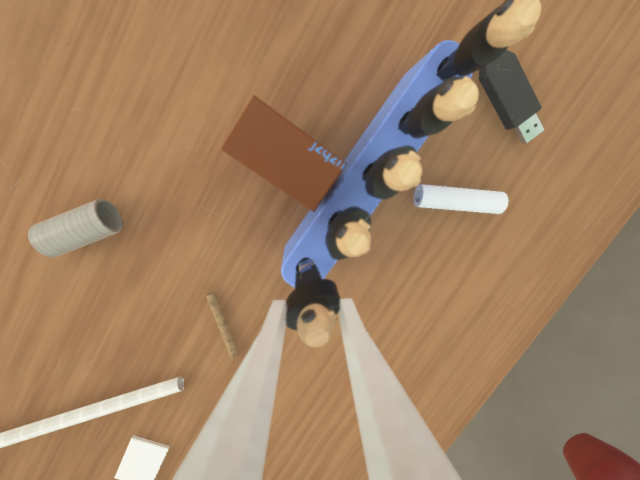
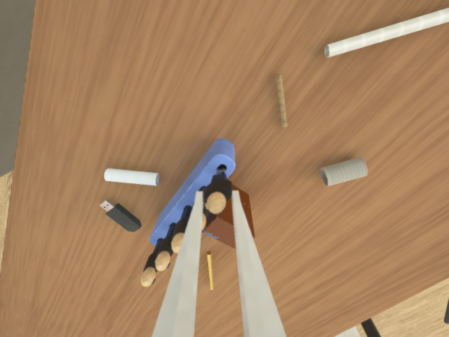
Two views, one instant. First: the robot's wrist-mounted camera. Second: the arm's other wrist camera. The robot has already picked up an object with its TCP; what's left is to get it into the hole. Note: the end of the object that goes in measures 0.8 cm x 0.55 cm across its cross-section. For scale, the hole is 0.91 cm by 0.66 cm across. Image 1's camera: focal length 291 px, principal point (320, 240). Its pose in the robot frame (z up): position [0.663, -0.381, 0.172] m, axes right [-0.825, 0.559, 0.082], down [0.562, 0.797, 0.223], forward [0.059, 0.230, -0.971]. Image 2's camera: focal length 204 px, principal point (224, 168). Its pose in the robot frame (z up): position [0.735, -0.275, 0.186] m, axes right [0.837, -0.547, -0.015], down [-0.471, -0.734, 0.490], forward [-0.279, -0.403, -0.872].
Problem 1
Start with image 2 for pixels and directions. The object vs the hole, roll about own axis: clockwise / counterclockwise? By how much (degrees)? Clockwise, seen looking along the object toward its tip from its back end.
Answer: Clockwise, 29°

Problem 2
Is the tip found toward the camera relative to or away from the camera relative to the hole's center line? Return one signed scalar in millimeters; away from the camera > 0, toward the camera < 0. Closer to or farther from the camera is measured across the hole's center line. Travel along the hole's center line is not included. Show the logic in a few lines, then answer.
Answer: Image 2: tip at (220, 171), hole at (221, 169)
Image 1: tip at (306, 264), hole at (304, 266)
Let g be the gap along the axis, d the offset away from image 2's camera, and s the offset to the right in image 2
s ≈ -0.9 mm
In image 2 it looks 1.9 mm out along the axis: 0.49 g + 0.87 d = 1.9
In image 1 it looks -0.8 mm out along the axis: 0.31 g - 0.94 d - 0.12 s = -0.8
Solving: g = 1.4 mm, d = 1.4 mm
Final answer: +1.4

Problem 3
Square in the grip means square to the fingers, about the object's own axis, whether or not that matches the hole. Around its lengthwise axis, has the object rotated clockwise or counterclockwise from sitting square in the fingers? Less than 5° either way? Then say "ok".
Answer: Counterclockwise

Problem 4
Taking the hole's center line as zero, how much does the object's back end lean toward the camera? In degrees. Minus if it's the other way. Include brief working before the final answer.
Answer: Tip at (220, 171)
50 mm back along its center line: (216, 204)
If it were straight, that would be at (217, 211)
The difference has a component of 6.7 px toward the camera
At about 1.26 px/mm, that's 6.7 / 1.26 = 5.3 mm
Its back end leans asin(5.3 / 50) = 6° that way, so its tip points away from the camera
Final answer: +6

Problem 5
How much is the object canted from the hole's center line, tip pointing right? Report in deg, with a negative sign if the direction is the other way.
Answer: +1
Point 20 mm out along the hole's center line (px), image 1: (306, 281)
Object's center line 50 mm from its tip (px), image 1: (315, 328)
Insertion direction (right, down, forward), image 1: [-0.08, -0.22, 0.97]
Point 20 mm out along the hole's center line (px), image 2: (220, 182)
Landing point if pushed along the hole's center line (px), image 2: (220, 170)
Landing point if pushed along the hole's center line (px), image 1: (306, 264)
